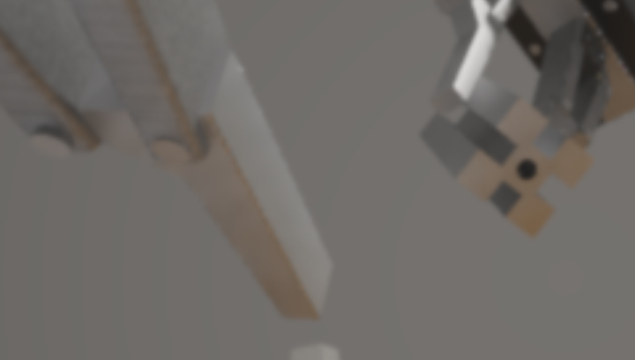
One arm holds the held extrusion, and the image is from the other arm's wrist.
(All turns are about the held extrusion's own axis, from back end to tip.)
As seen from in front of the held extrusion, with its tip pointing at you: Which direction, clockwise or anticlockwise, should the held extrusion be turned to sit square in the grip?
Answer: clockwise
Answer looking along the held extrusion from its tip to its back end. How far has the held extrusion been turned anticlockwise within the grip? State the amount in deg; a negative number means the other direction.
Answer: +11
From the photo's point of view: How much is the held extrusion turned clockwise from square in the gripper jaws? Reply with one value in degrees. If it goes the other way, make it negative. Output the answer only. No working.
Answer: -11
